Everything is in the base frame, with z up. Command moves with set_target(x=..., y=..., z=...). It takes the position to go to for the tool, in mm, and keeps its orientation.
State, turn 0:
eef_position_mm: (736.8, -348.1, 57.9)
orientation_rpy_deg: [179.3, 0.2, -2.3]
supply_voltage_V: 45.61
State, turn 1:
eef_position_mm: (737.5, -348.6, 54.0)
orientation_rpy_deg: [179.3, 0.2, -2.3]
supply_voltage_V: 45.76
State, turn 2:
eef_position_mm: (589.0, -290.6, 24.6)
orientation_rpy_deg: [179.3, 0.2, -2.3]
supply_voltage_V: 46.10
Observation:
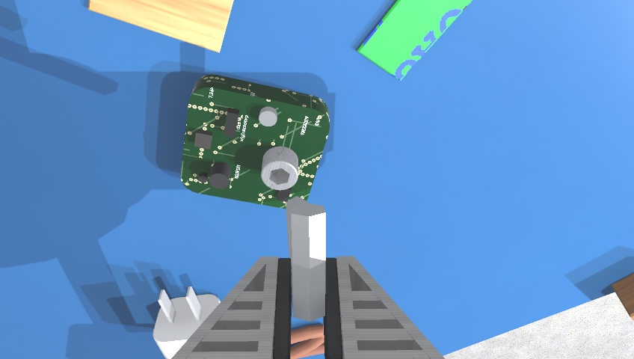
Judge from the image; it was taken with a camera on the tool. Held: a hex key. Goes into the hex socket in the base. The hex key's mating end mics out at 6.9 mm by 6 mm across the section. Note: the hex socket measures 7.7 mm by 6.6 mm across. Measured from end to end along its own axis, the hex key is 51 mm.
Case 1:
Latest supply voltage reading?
46.10 V
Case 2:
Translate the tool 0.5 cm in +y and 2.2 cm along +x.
set_target(x=611.0, y=-285.6, z=24.6)
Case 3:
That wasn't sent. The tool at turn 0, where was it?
(736.8, -348.1, 57.9)
